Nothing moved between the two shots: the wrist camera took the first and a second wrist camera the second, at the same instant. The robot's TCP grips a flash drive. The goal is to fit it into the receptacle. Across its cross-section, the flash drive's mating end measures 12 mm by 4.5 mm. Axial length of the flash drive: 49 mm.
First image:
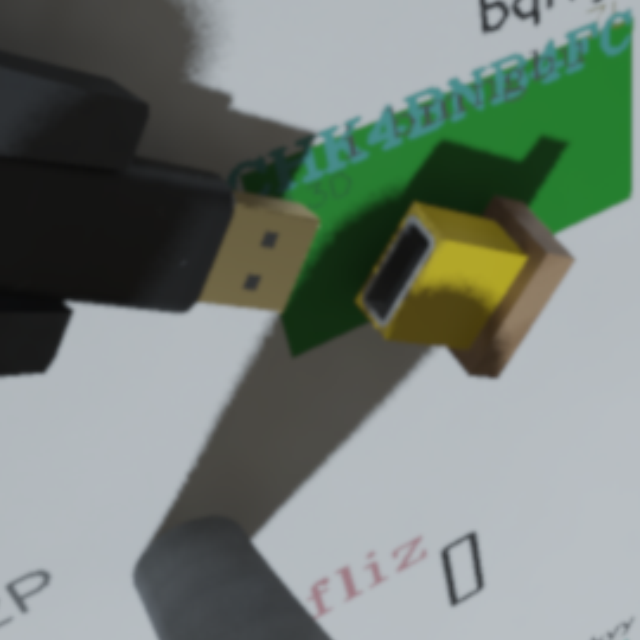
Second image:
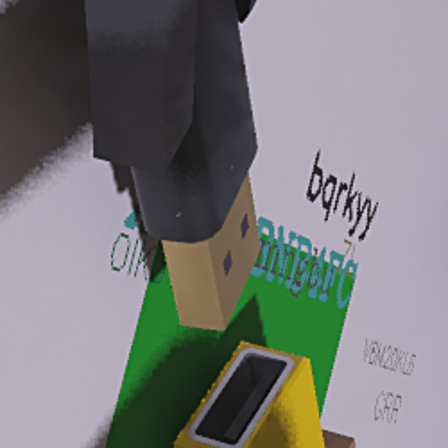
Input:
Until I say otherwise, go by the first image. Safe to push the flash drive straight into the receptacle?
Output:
No. Roll the flash drive 10° clockwise, as seen from its back end. Move the flash drive 0.6 mm up in the image. Then push it straight in.
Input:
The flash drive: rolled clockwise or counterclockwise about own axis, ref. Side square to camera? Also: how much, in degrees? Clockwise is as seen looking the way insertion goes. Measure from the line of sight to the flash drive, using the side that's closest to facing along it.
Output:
21° clockwise
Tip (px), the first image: (292, 258)
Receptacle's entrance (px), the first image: (397, 271)
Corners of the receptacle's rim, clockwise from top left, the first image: (412, 219), (432, 242), (383, 322), (364, 298)
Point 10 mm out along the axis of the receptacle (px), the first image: (332, 260)
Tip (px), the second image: (221, 286)
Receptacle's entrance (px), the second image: (241, 397)
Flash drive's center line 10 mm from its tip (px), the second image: (206, 206)
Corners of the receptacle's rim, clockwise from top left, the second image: (247, 351), (289, 362), (235, 446), (192, 434)
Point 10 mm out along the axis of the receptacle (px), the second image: (226, 328)
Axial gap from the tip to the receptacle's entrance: 16.1 mm
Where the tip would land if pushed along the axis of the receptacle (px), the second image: (246, 401)
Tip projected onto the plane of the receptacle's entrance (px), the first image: (399, 276)
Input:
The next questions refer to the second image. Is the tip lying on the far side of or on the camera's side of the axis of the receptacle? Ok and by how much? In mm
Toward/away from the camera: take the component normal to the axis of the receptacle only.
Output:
0.7 mm to the camera's side
